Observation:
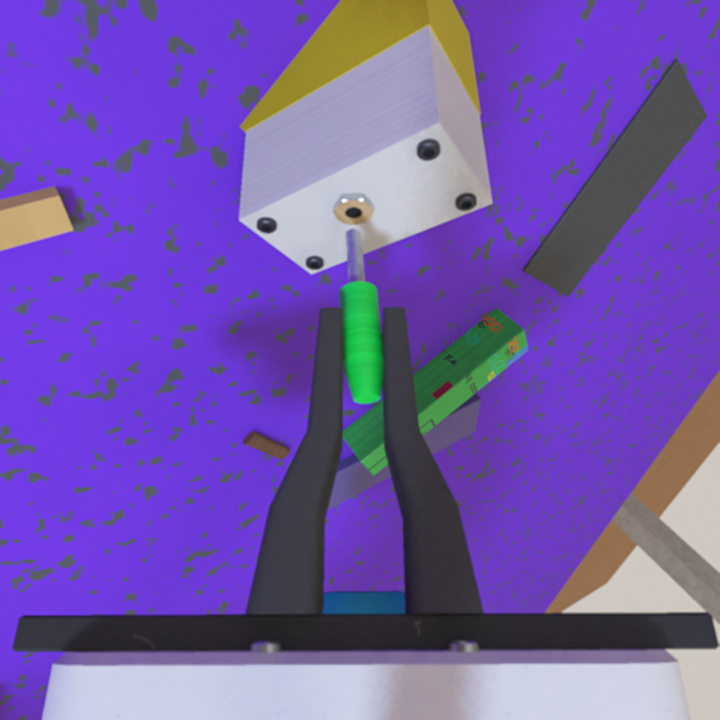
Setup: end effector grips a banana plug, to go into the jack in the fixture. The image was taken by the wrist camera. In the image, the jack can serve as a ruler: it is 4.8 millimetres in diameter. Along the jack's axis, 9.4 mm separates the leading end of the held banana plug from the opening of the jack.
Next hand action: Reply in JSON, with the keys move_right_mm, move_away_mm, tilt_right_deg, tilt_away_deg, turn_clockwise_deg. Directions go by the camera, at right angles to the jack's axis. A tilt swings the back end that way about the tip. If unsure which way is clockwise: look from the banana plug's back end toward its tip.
{"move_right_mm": 0.3, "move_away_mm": 4.0, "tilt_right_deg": -3, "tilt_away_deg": 0, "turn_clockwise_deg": 0}

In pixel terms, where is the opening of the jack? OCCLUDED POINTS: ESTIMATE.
(353, 212)

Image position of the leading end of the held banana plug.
(352, 231)

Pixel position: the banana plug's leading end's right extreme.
(358, 231)

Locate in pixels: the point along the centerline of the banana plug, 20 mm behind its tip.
(358, 299)

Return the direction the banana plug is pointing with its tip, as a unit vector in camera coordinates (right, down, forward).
[-0.07, -0.91, 0.42]

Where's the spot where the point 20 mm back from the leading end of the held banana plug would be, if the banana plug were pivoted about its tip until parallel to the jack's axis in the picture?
(354, 299)

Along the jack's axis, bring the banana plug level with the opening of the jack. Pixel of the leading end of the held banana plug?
(352, 202)
